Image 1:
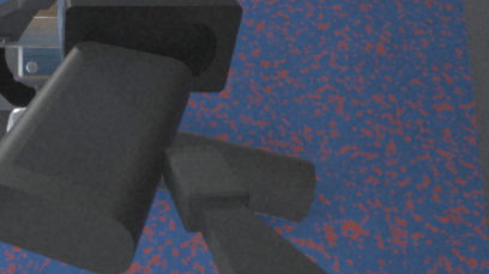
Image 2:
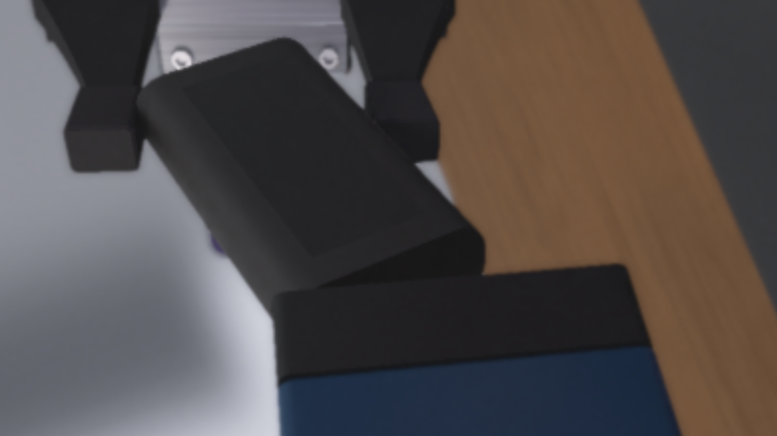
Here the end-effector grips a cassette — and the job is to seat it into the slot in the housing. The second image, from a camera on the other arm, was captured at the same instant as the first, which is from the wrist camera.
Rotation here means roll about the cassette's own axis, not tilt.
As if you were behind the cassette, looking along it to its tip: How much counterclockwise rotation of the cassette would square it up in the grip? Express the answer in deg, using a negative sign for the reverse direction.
5.4
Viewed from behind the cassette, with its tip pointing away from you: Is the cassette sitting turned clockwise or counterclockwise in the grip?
Clockwise
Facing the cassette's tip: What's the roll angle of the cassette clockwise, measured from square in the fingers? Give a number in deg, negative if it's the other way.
-5.4
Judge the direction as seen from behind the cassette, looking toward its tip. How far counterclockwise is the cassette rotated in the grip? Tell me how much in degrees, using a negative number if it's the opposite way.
-5.4
